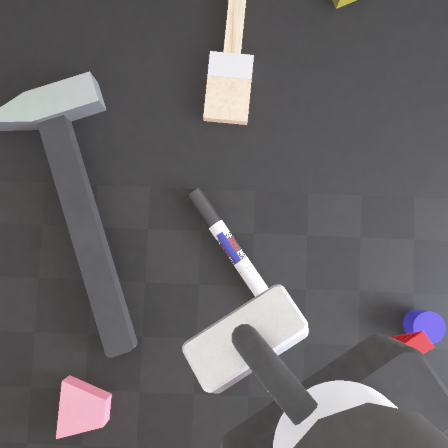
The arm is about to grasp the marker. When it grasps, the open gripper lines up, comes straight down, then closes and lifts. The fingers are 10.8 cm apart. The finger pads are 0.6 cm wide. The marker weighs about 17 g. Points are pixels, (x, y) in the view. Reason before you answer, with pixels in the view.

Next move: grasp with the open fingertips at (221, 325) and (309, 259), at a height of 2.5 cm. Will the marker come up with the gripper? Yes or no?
Way in: clear.
Between the pads: nothing. They close 0.9 cm short of it.
Answer: No
